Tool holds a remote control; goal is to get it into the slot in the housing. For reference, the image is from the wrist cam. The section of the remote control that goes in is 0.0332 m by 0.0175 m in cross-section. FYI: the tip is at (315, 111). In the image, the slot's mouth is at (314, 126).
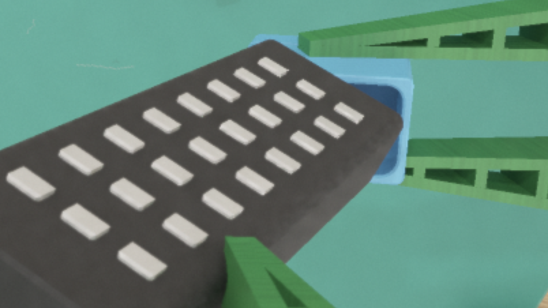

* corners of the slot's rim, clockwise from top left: (234, 76), (404, 86), (395, 177), (230, 164)
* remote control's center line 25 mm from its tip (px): (273, 139)
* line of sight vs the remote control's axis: 21°
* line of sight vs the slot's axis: 14°
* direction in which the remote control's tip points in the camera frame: [0.49, -0.27, 0.83]
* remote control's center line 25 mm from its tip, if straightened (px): (307, 141)
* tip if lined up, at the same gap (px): (311, 137)
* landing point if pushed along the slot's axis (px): (318, 101)
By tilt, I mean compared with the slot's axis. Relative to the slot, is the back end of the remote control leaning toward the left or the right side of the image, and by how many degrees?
Toward the left side, 14 degrees
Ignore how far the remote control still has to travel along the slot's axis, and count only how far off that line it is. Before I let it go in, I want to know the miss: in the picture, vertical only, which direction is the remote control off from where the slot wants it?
Up
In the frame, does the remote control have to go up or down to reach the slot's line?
It has to go down in the frame.
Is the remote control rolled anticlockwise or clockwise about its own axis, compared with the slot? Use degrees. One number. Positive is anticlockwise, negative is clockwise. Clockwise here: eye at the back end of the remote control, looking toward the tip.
-25
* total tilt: 14°
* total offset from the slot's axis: 5.5 mm
